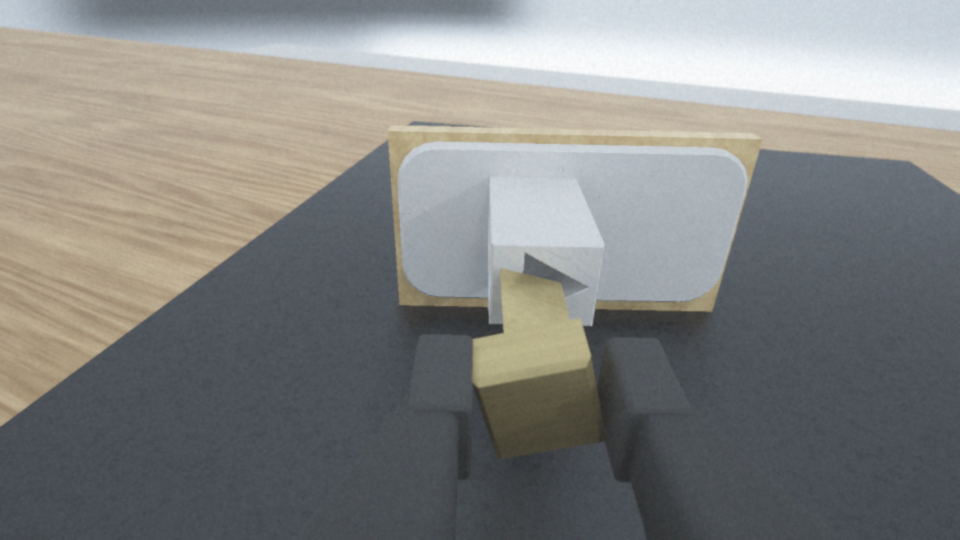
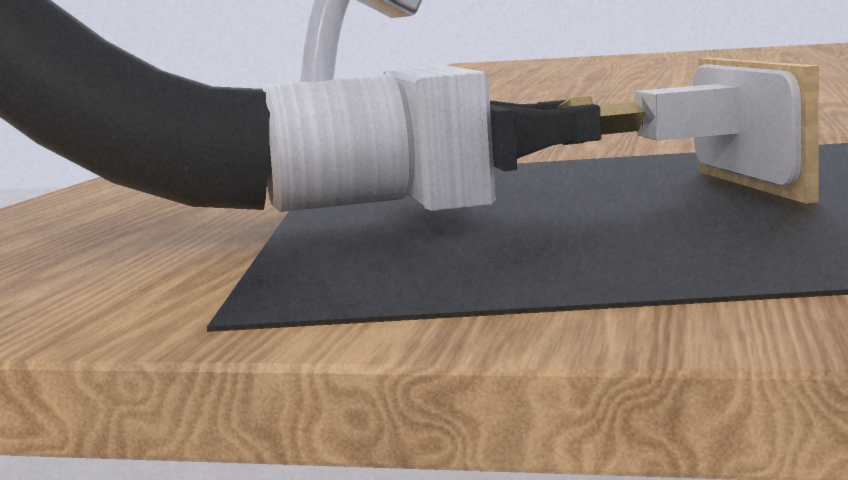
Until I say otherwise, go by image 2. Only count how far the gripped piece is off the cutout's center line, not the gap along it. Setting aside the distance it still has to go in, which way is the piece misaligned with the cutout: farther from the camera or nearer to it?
Farther
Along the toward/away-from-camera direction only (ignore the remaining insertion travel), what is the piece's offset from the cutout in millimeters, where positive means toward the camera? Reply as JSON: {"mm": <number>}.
{"mm": -4}
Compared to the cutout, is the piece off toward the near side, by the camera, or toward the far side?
Toward the far side, 4 mm.
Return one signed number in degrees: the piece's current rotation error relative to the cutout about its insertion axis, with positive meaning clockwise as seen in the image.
-15
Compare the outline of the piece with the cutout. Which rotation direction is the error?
Counterclockwise
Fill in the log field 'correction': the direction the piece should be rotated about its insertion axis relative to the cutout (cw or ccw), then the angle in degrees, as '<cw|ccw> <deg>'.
cw 15
